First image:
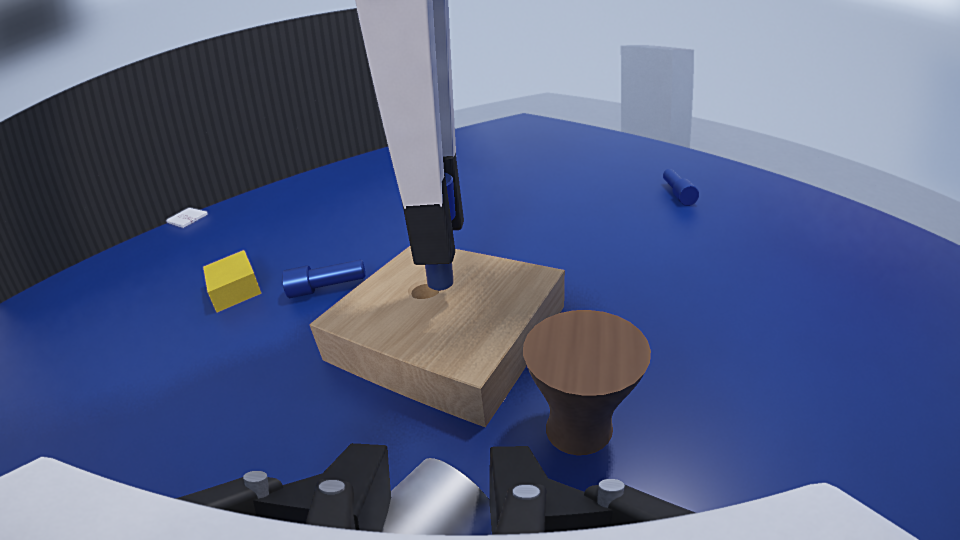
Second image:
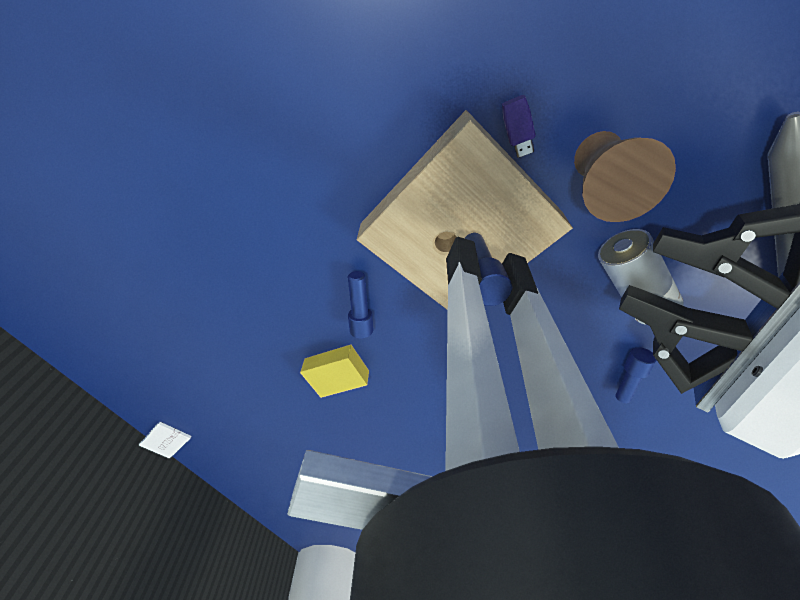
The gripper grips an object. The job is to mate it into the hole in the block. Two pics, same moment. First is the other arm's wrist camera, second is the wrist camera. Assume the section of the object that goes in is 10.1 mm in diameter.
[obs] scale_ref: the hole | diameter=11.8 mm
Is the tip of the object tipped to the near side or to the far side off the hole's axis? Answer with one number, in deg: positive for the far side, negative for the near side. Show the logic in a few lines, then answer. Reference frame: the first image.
Tip at (440, 284)
10 mm back along its center line: (438, 262)
If it were straight, that would be at (437, 261)
The difference has a component of 1.1 px to the near side
At about 1.33 px/mm, that's 1.1 / 1.33 = 0.8 mm
Its back end leans asin(0.8 / 10) = 5° that way, so its tip points to the far side
=> 5
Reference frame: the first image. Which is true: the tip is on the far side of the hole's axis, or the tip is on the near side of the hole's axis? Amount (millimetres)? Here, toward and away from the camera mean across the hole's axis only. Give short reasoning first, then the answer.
The first image: tip at (440, 284), hole at (424, 289)
The second image: tip at (472, 241), hole at (446, 243)
Let g be the gap along the axis, d the offset away from the first image's camera, and s the offset to the right in the first image
s ≈ 6.5 mm
In the first image it looks 0.8 mm out along the axis: 0.85 g + 0.53 d - 0.01 s = 0.8
In the second image it looks 12.6 mm across the axis (right is positive): -0.98 d + 0.19 s = 12.6
Solving: g = 8.2 mm, d = -11.6 mm
=> 11.6 mm to the near side
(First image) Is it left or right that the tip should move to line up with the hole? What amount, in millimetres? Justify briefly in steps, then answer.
Tip at (440, 284), hole at (424, 289)
Gap along the axis ≈ 8.4 mm
Pushed straight in, it lands at (443, 302)
Its miss has a component of 16.2 px right
Scale that way ≈ 2.5 px/mm
Offset = 16.2 / 2.5 = 6.5 mm
=> 6.5 mm left
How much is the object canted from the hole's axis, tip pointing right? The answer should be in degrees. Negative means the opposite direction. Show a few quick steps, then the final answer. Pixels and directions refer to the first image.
Tip at (440, 284)
10 mm back along its center line: (438, 262)
If it were straight, that would be at (437, 261)
The difference has a component of 1.0 px right
At about 2.73 px/mm, that's 1.0 / 2.73 = 0.4 mm
Its back end leans asin(0.4 / 10) = 2° that way, so its tip points left
=> -2
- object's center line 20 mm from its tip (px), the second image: (481, 262)
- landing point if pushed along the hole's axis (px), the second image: (471, 233)
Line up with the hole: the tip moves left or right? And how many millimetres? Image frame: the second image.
12.8 mm left
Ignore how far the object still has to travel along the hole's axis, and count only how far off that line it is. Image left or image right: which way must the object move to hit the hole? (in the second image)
Image left
